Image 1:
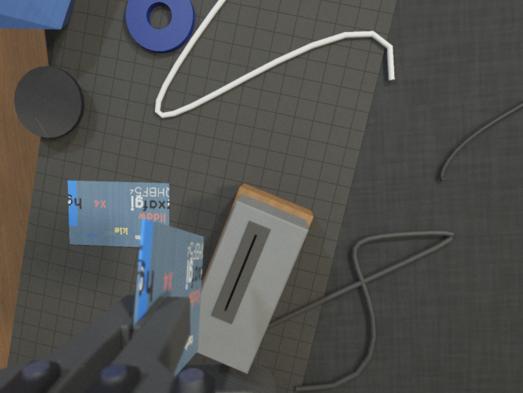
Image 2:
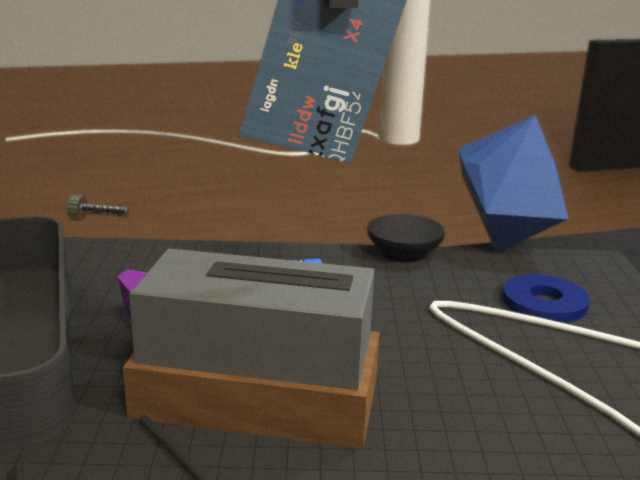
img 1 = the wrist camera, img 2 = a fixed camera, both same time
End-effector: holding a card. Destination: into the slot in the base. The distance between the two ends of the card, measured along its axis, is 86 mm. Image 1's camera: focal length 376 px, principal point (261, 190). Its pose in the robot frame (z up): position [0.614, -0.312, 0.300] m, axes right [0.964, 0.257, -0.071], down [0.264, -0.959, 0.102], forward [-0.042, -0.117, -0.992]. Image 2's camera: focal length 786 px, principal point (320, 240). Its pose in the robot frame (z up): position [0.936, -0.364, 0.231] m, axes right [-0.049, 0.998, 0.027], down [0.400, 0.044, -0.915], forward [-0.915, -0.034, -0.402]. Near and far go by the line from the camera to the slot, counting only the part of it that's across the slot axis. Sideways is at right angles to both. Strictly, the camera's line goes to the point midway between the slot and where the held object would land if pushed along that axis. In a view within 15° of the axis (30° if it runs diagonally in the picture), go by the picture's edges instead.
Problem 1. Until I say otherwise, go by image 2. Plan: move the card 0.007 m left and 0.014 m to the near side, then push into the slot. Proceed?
Not yet. Tilt the card's tail end 16 degrees left, pivoting on its tip. Turn it 21 degrees clockwise, as seen from its tail end. Then make that move, and push it straight in.
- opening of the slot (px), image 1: (240, 273)
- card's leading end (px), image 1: (200, 292)
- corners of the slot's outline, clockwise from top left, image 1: (254, 235), (256, 236), (226, 310), (224, 309)
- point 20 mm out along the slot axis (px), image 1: (235, 284)
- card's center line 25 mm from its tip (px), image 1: (188, 297)
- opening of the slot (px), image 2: (280, 274)
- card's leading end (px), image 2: (295, 149)
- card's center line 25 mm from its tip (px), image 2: (312, 97)
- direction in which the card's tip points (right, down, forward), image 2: [-0.30, 0.89, 0.35]
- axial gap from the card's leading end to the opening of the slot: 0.057 m
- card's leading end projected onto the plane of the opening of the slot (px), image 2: (294, 261)
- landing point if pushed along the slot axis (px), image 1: (220, 259)
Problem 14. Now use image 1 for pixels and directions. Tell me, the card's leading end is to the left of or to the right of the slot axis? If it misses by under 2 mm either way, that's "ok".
left
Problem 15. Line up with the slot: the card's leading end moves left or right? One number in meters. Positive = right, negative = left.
+0.015
